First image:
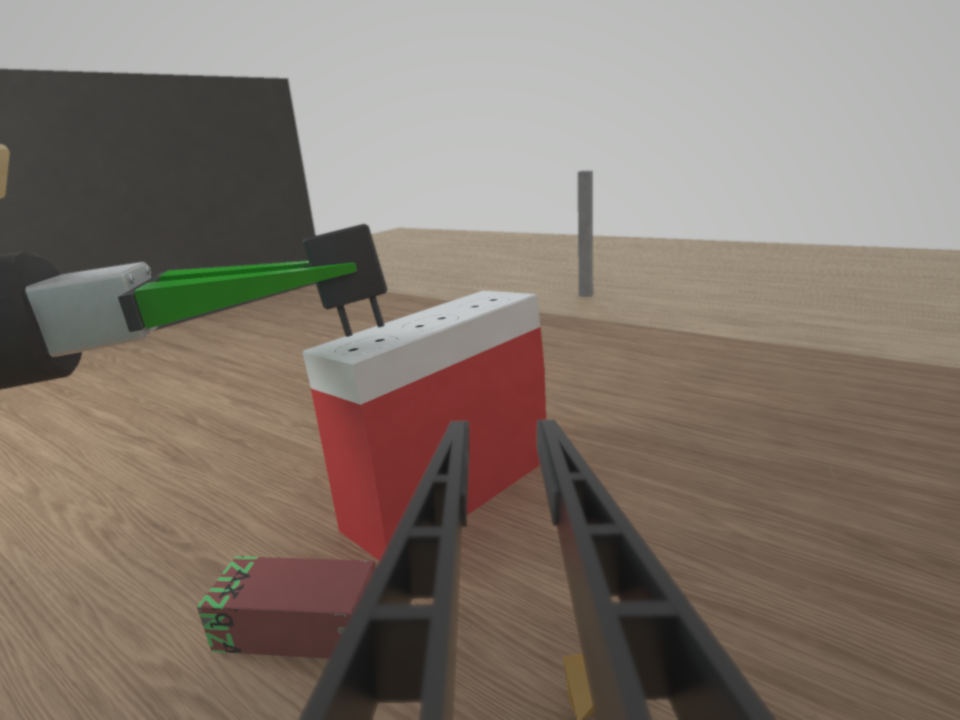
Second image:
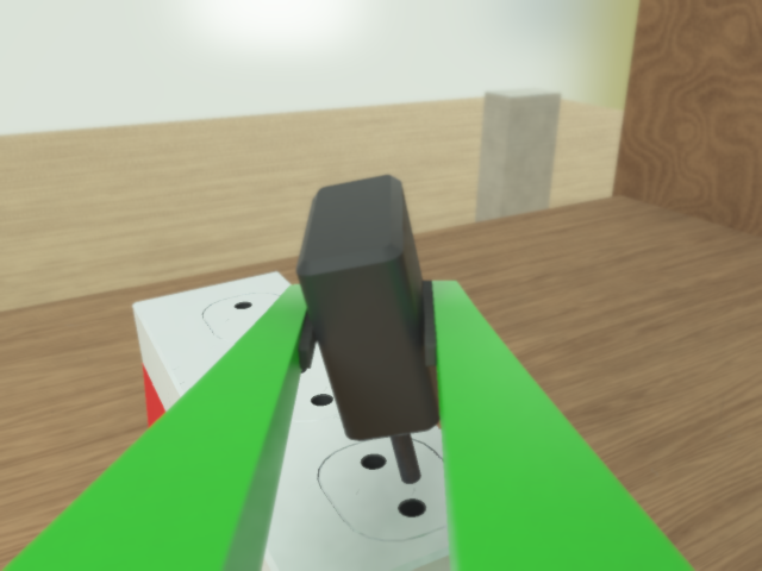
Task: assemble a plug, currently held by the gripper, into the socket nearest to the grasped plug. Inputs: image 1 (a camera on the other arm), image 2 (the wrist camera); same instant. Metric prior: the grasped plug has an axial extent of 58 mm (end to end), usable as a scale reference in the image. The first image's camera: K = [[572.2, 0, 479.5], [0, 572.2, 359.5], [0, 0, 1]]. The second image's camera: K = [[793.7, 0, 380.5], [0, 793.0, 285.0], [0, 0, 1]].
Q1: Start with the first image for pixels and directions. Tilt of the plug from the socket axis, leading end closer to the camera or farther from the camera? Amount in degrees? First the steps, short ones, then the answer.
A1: If it were straight, the plug would be seen about 77° from end-on
It's seen about 86° from end-on
Its back end leans 86 - 77 = 9° farther from the camera, so its leading end points closer to the camera
=> closer, 9 degrees
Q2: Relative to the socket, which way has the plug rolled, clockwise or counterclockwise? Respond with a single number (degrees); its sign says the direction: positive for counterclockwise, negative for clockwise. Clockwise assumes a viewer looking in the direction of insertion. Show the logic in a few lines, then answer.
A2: Across its leading end, its midline runs from [345, 337] to [384, 325]
Matched to the socket, that would run from [348, 337] to [381, 326]
So it's rolled about 28° clockwise
=> -28
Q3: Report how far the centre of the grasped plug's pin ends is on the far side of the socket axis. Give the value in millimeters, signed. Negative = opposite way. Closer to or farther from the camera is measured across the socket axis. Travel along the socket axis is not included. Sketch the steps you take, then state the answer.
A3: The first image: leading end at [365, 331], socket at [366, 344]
The second image: leading end at [410, 448], socket at [391, 483]
Let g be the gap along the axis, d the offset away from the first image's camera, and s the offset to the right in the first image
s ≈ 0.8 mm
In the first image it looks 7.7 mm out along the axis: 0.97 g + 0.26 d = 7.7
In the second image it looks 4.5 mm across the axis (right is positive): -0.99 d + 0.11 s = 4.5
Solving: g = 9.1 mm, d = -4.5 mm
=> -4.5
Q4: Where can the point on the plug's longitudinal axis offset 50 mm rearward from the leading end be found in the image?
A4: [339, 246]
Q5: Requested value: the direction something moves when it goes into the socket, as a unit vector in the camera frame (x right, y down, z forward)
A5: [0.13, 0.94, 0.31]
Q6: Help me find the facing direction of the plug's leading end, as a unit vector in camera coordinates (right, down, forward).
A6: [0.26, 0.95, 0.17]
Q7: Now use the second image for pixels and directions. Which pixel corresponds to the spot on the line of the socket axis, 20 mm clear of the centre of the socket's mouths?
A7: [388, 408]
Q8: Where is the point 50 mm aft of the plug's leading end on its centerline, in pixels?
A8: [360, 252]
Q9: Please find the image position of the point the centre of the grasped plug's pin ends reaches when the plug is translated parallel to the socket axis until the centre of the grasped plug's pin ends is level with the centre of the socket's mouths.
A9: [411, 482]
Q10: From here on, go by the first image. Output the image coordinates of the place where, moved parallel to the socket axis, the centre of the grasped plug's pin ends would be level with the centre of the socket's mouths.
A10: [368, 346]
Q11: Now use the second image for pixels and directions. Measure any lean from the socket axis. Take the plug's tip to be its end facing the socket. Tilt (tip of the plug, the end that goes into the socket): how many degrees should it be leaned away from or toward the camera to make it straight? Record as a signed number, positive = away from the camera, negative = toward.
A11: -5°
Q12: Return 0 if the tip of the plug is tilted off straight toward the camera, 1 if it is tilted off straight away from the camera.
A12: 1
